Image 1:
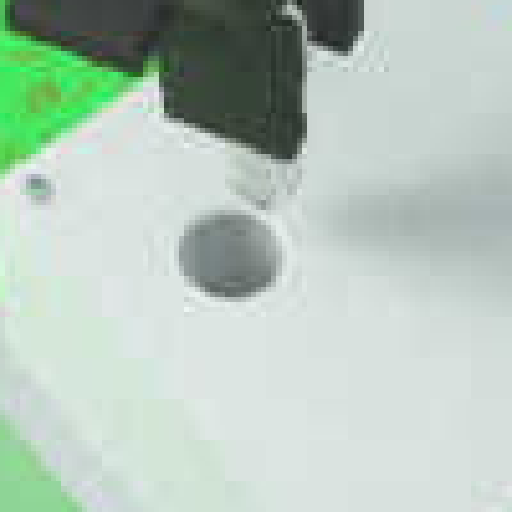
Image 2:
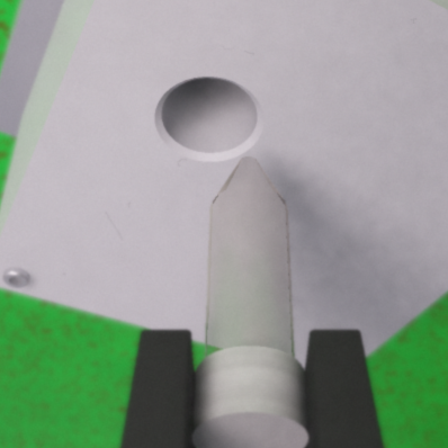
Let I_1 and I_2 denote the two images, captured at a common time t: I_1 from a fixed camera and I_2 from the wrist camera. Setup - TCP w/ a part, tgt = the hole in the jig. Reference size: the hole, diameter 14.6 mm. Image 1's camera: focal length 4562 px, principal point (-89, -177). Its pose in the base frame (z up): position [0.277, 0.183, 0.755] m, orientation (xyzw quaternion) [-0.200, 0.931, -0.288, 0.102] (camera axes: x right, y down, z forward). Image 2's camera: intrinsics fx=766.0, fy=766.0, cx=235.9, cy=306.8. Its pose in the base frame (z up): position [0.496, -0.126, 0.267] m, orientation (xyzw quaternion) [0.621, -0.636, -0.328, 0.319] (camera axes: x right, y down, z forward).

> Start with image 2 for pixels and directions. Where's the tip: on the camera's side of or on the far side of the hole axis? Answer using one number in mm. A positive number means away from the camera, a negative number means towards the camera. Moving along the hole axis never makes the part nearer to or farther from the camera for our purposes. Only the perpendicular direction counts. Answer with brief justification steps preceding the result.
Image 2: tip at (248, 163), hole at (209, 121)
Image 1: tip at (265, 202), hole at (234, 252)
Let g be the gap along the axis, d the offset away from image 2's camera, and s the offset to the right in image 2
s ≈ 5.9 mm
In image 2 it looks 5.8 mm out along the axis: 0.65 g + 0.76 d - 0.03 s = 5.8
In image 1 it looks 6.9 mm out along the axis: 0.5 g - 0.4 d + 0.77 s = 6.9
Solving: g = 6.5 mm, d = 2.3 mm
Answer: 2.3

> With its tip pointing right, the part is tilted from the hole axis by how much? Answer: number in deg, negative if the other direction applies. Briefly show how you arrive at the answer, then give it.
Tip at (248, 163)
30 mm back along its center line: (249, 330)
If it were straight, that would be at (250, 330)
The difference has a component of 1.0 px left
At about 7.94 px/mm, that's 1.0 / 7.94 = 0.1 mm
Its back end leans asin(0.1 / 30) = 0° that way
Answer: 0

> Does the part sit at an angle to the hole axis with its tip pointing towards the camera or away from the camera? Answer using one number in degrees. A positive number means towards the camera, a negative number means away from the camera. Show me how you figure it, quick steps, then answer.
If it were straight, the part would be seen about 44° from end-on
It's seen about 44° from end-on
Its back end leans 44 - 44 = 0°
Answer: 0
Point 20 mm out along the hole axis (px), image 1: (232, 181)
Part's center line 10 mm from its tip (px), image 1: (263, 167)
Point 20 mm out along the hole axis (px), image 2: (206, 220)
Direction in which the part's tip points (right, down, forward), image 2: [0.00, -0.81, 0.58]
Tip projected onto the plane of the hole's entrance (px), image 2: (248, 133)
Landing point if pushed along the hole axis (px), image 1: (265, 225)
